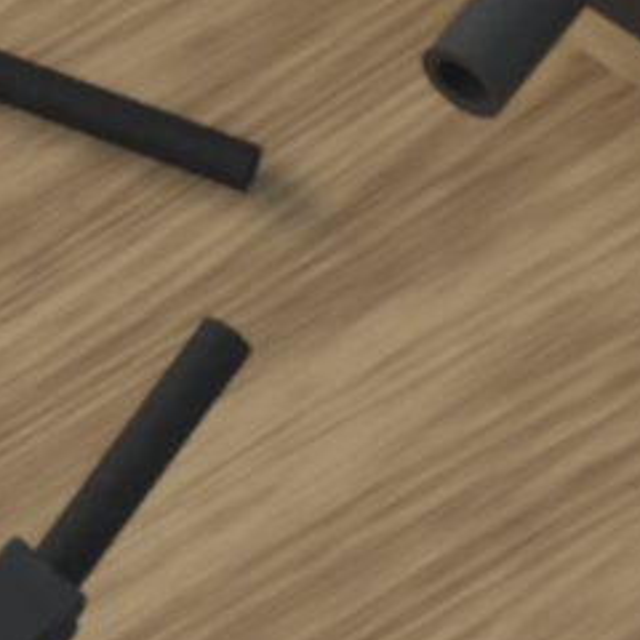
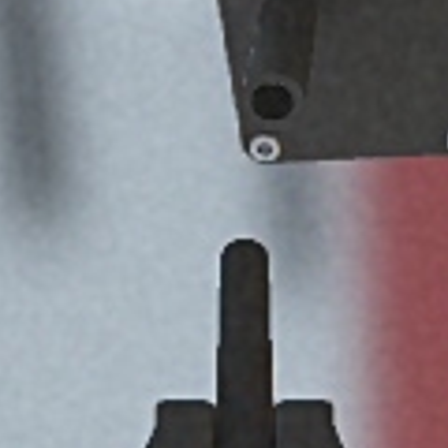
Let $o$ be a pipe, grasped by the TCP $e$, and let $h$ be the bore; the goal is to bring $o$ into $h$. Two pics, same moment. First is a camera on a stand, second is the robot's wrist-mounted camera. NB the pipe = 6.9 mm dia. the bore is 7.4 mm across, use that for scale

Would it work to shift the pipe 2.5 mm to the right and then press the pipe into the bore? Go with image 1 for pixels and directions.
Not yet. Tilt the pipe's rear end 3° to the left and 6° nearer to the camera, pivoting on its tip. Then make that move, and slide it straight in.
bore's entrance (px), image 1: (461, 84)
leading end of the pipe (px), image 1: (228, 335)
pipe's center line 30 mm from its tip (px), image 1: (79, 538)
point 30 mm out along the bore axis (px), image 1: (316, 261)
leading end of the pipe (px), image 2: (244, 258)
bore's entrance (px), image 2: (272, 102)
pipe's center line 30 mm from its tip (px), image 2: (244, 394)
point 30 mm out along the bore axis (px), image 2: (255, 191)
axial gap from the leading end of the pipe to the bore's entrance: 44.3 mm
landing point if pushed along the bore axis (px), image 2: (271, 115)
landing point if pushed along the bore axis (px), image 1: (445, 70)
